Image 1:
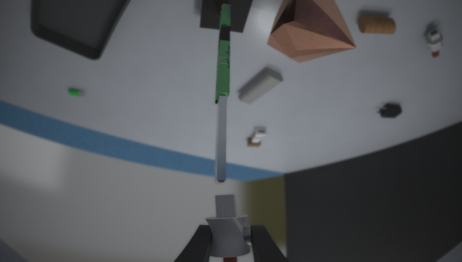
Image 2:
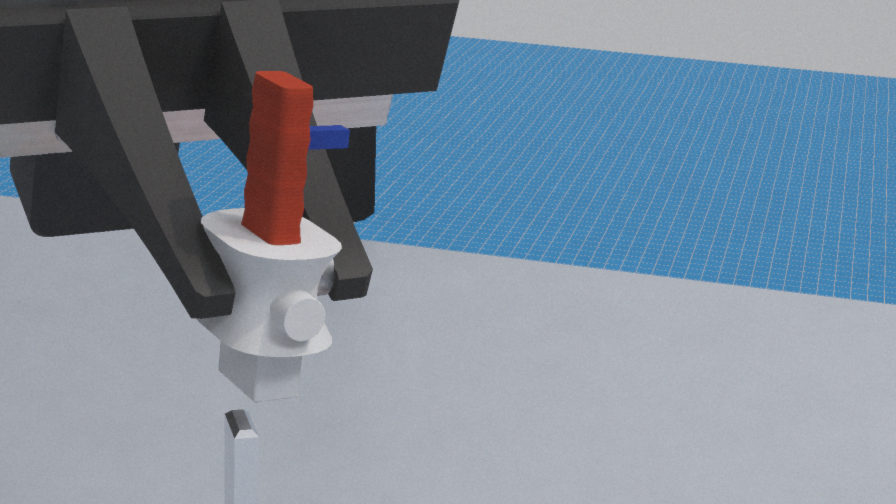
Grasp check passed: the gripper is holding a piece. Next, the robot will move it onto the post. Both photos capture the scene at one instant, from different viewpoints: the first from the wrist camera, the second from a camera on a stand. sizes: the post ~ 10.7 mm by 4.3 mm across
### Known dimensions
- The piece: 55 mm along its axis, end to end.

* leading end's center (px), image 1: (226, 195)
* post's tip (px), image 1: (219, 183)
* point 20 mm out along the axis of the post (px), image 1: (219, 223)
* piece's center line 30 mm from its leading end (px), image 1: (229, 254)
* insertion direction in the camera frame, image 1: [0.00, -0.92, 0.38]
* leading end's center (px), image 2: (257, 383)
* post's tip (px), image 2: (241, 419)
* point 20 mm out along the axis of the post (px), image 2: (242, 313)
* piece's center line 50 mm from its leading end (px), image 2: (281, 107)
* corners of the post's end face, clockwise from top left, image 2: (231, 410), (243, 409), (251, 429), (239, 430)
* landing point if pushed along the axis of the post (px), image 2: (257, 415)
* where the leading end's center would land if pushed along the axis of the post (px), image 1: (226, 183)

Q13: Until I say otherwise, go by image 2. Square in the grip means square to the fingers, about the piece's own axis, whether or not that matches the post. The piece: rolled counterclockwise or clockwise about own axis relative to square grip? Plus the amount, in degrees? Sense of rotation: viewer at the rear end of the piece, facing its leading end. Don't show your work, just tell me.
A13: counterclockwise, 5 degrees

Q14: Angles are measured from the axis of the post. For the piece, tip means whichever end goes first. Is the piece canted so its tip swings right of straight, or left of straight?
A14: Left

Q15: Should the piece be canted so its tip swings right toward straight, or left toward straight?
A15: Right

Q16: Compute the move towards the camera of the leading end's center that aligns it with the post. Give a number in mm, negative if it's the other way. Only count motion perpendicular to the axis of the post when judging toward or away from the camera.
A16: 1.7

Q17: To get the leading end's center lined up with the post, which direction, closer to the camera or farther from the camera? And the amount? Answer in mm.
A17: closer, 1.7 mm

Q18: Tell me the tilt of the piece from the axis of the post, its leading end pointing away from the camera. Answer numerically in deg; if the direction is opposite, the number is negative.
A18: -1

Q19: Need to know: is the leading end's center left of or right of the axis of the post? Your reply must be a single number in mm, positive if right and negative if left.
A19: 2.8

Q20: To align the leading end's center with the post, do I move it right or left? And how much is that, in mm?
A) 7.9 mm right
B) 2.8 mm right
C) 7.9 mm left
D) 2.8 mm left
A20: D

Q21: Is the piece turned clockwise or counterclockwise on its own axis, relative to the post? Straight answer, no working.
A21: counterclockwise

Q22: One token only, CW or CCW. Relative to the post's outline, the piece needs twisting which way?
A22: CW

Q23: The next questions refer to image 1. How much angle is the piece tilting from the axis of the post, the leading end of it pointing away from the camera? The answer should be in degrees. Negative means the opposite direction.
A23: -1
